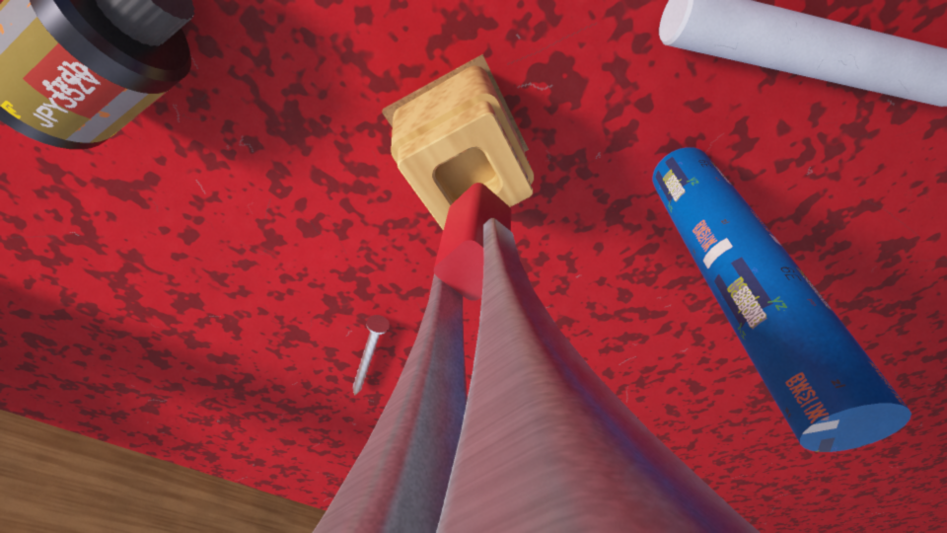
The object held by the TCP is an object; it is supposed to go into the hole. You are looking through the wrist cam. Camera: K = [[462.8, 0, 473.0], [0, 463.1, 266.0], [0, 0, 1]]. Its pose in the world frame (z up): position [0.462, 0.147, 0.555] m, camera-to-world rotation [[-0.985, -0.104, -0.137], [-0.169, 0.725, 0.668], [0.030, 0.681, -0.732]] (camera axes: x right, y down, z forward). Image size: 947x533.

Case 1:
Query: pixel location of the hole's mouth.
(468, 179)
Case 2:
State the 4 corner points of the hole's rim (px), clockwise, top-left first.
(430, 171), (479, 145), (503, 187), (457, 211)
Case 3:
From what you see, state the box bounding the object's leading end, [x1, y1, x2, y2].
[444, 179, 515, 240]
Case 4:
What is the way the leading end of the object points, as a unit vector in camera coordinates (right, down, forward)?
[0.08, -0.60, 0.79]
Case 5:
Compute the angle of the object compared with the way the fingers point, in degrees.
4.9
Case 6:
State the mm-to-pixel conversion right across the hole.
3.4
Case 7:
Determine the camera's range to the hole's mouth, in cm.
13.7 cm
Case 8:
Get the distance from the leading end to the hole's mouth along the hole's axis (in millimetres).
11.0
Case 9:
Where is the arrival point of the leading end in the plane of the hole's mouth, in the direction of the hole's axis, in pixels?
(475, 190)
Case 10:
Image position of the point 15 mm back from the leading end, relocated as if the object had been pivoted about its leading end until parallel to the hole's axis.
(486, 244)
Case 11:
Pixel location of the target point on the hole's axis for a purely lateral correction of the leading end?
(471, 200)
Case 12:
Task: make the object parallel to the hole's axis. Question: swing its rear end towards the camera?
no
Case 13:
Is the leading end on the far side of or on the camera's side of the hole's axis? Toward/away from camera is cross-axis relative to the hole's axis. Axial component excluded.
far side
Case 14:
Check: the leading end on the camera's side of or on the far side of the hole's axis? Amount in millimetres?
4.0 mm to the far side
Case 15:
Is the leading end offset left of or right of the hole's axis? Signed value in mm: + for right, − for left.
1.5
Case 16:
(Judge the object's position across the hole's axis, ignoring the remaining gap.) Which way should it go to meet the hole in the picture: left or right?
Left
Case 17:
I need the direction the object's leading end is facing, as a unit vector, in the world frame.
[-0.13, 0.08, -0.99]
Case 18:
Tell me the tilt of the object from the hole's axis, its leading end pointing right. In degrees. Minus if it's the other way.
10.0
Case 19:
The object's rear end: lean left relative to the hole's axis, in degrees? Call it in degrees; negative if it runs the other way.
10.0
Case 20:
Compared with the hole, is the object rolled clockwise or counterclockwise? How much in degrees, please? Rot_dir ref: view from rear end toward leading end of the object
19.7° counterclockwise
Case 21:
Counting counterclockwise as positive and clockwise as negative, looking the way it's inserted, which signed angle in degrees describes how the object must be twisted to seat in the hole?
-19.7°
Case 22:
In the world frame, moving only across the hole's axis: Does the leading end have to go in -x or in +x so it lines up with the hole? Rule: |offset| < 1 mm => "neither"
+x
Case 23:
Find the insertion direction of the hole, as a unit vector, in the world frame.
[0.07, 0.05, -1.00]
